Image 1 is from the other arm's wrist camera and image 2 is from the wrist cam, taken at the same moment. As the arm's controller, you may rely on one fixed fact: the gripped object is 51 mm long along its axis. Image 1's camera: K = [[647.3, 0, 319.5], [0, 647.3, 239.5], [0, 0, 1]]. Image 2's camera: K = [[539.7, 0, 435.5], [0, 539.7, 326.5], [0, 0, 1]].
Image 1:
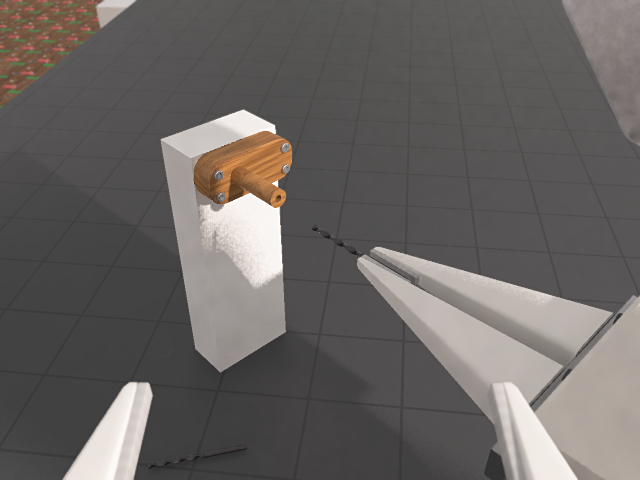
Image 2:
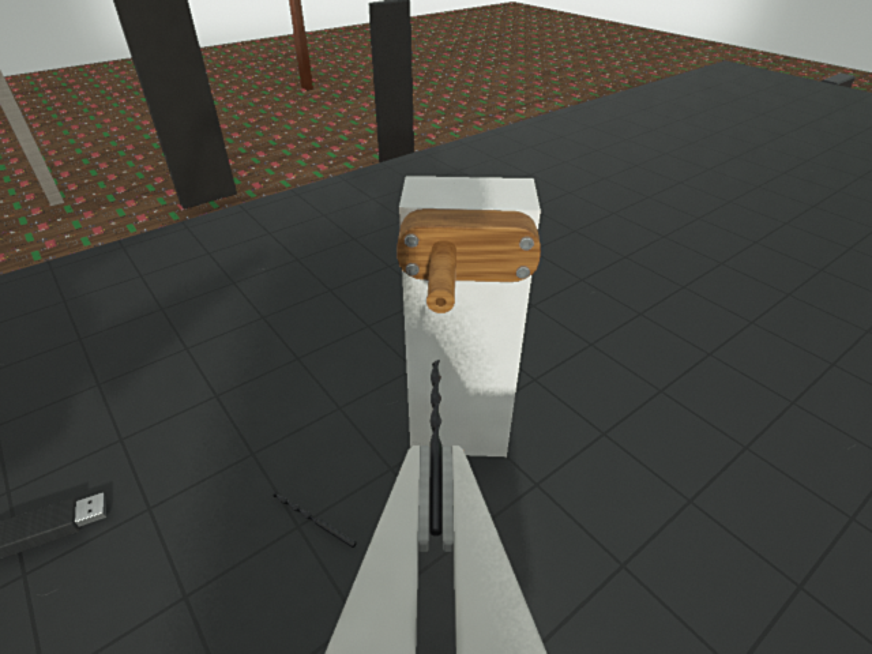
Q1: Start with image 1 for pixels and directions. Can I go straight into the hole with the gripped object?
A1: No. Tilt the gripped object's rear end 3° toward the viewer, pivoting on its leading end. Shift the gripped object 2.4 mm toward the top of the picture and 2.1 mm toward the viewer. Then slide it straight in.
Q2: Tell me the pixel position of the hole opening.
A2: (278, 198)
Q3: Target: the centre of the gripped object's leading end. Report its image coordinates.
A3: (313, 226)
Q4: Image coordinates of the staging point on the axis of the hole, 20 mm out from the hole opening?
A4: (307, 216)
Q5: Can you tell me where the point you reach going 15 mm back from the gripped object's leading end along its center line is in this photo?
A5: (338, 241)
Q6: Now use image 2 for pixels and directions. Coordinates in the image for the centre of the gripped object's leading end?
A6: (436, 362)
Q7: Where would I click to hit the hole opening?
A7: (440, 302)
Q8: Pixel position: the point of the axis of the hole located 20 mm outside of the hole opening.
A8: (437, 344)
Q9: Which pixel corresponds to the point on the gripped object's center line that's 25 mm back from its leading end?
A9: (436, 434)
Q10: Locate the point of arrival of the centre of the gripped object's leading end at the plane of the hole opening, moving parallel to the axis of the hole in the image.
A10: (439, 310)
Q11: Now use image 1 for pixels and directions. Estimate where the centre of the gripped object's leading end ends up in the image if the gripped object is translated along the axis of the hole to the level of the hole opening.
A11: (278, 204)
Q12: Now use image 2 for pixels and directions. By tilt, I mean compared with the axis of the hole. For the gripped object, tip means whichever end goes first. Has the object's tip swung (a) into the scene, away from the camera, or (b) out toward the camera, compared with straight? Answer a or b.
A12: b
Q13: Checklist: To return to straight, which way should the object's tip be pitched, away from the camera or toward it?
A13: The tip should be pitched 2° away from the camera.
